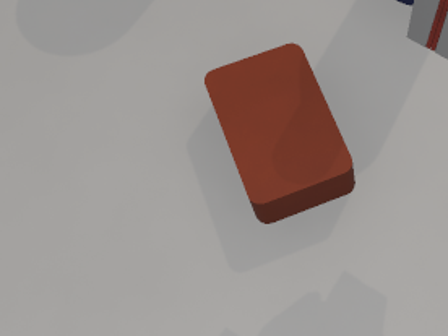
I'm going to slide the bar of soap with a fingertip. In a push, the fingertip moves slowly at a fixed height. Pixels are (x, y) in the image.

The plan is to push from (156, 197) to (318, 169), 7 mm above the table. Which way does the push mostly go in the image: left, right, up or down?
right

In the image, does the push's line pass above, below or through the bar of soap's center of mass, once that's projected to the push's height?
Below it

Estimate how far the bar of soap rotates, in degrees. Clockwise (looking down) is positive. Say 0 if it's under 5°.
-38
